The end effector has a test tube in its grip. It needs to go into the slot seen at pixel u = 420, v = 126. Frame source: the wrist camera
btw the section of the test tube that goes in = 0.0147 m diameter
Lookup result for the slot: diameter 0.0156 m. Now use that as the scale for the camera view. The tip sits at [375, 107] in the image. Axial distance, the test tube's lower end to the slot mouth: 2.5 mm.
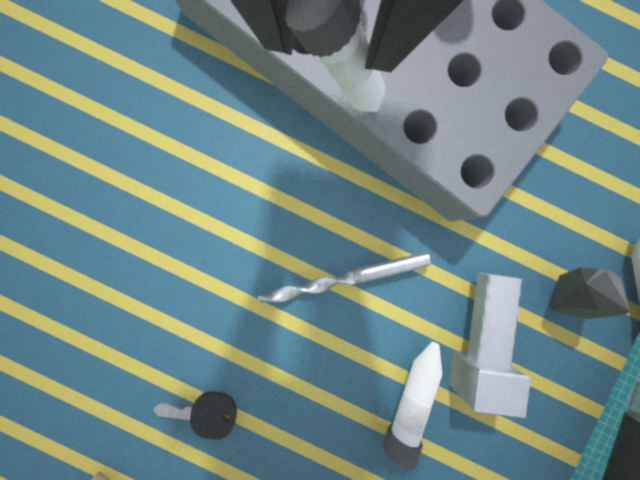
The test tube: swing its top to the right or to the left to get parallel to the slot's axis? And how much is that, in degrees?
26° right

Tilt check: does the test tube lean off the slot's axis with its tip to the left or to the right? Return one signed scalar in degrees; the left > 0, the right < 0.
-26

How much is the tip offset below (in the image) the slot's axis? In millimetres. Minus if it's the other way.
-7.6

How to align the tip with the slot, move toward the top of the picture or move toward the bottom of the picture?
Down

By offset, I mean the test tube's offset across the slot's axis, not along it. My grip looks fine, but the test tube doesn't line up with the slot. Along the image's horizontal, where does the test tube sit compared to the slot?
To the left of it.
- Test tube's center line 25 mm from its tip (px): [358, 76]
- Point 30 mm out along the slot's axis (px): [453, 89]
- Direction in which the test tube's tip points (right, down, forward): [0.43, 0.01, 0.90]
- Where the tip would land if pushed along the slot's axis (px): [374, 110]
